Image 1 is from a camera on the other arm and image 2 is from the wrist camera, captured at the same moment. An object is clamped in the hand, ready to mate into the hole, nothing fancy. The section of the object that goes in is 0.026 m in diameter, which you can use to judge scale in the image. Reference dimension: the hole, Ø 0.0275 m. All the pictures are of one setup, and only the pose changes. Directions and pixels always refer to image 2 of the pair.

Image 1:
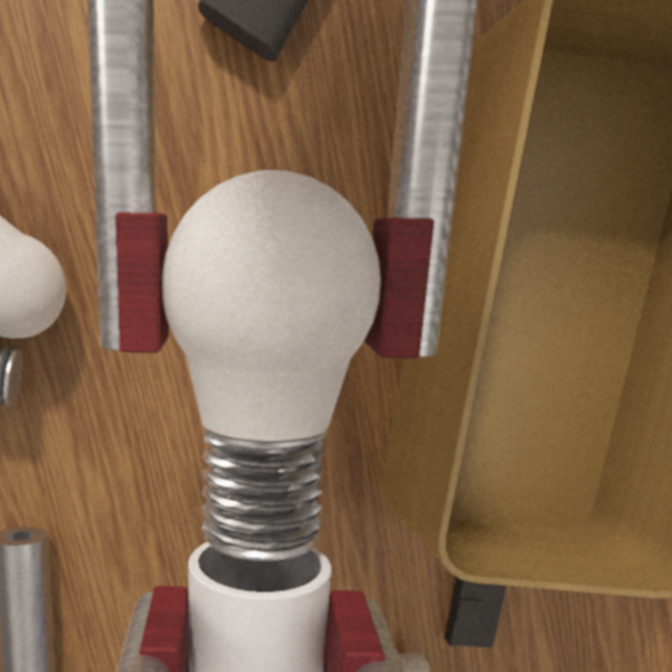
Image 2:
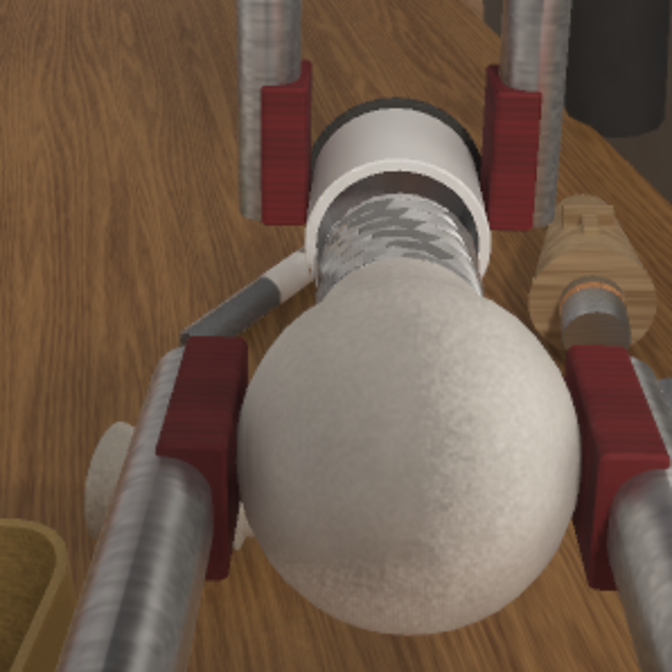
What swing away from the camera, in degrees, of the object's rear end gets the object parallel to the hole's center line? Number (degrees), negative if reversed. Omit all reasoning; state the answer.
0

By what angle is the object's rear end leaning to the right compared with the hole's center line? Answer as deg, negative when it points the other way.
0

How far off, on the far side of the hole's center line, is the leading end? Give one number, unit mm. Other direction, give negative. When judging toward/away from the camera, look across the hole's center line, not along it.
0.0
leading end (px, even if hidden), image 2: (398, 262)
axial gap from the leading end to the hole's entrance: 6.1 mm

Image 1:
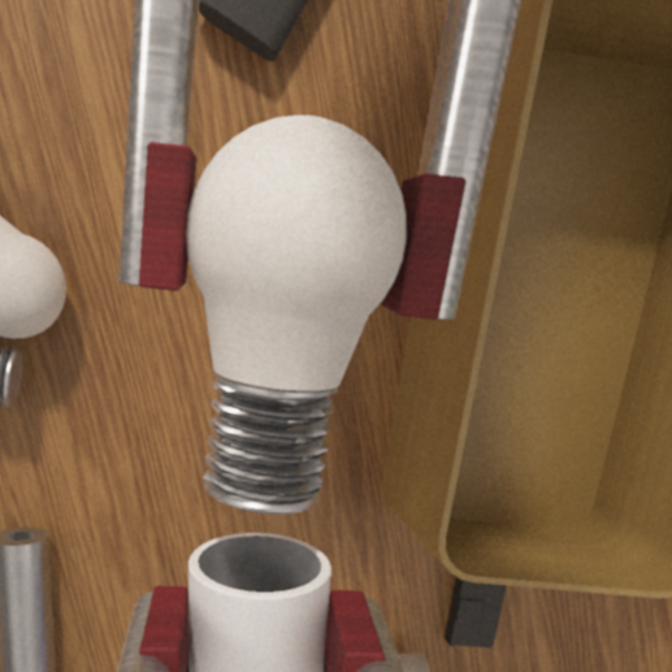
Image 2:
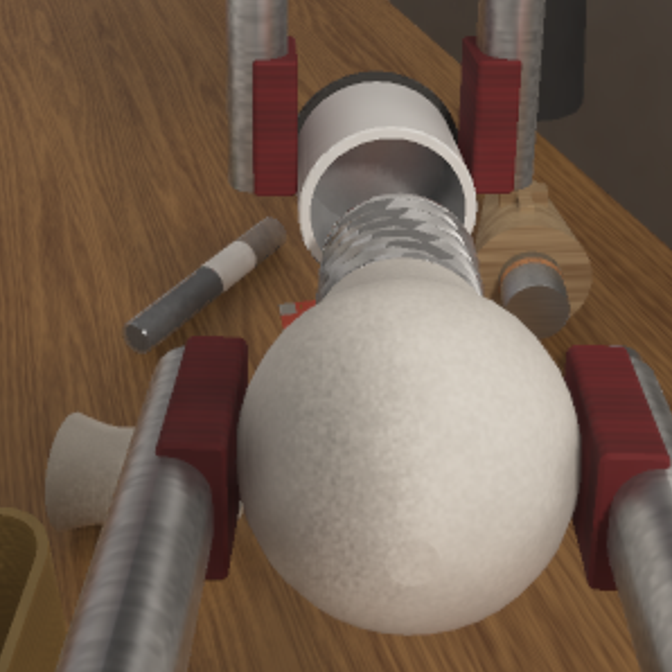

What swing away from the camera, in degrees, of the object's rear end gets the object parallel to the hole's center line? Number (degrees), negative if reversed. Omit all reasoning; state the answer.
+1

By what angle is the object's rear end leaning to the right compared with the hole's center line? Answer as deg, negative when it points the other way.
-5

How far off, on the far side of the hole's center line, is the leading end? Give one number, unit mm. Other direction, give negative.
+2.3
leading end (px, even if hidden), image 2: (398, 262)
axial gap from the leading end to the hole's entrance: 15.6 mm

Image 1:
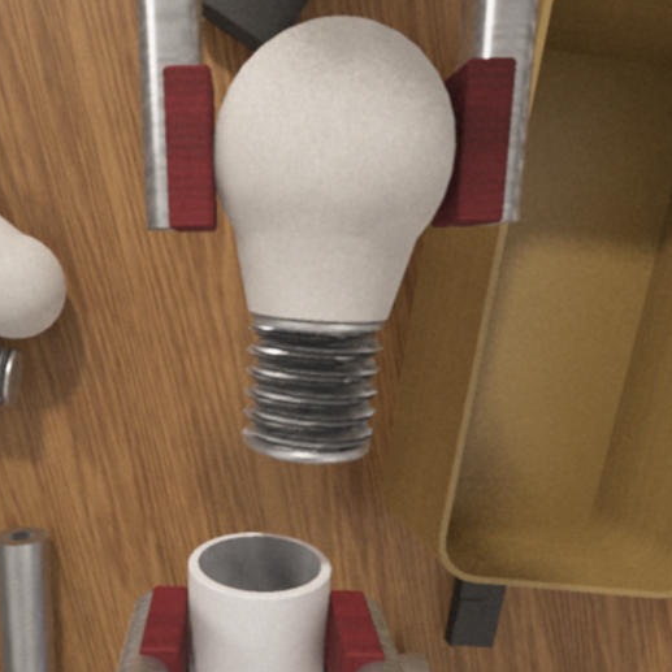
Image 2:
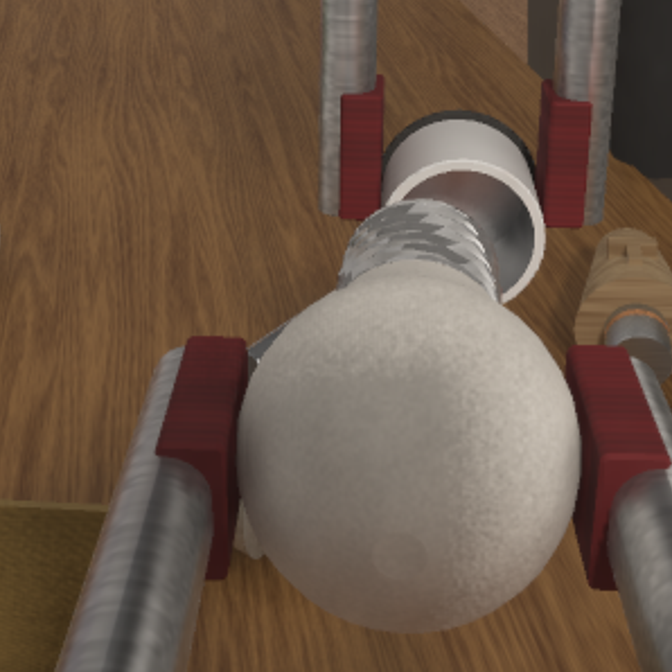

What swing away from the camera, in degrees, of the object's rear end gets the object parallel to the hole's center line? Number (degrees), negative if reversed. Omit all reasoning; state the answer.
-1

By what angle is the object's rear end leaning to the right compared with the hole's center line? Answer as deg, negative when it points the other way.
-2

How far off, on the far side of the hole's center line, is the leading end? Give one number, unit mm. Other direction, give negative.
-6.8
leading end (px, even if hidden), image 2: (420, 268)
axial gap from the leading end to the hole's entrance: 29.1 mm

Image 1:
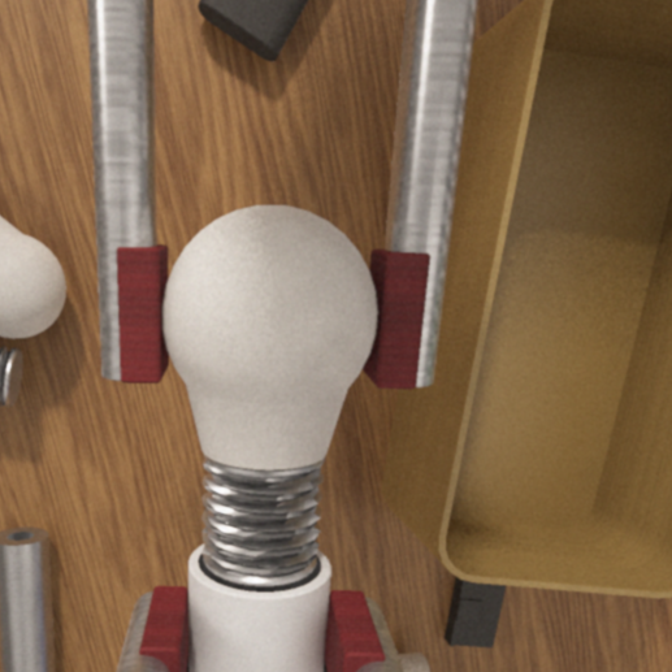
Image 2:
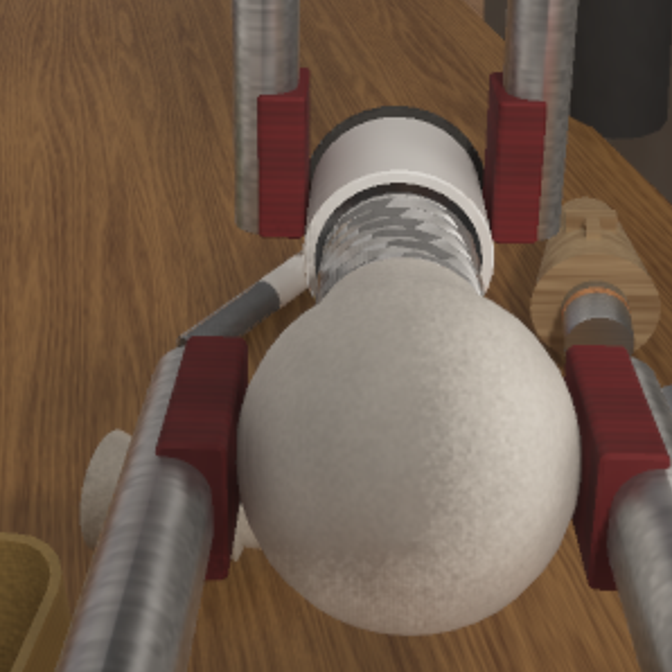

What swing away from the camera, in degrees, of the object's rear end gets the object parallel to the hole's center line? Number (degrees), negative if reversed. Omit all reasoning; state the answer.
0

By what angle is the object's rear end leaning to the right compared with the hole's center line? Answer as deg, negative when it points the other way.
0

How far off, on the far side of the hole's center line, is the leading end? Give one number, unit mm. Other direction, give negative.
+0.1
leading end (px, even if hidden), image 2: (398, 261)
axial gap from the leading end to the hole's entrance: 0.2 mm
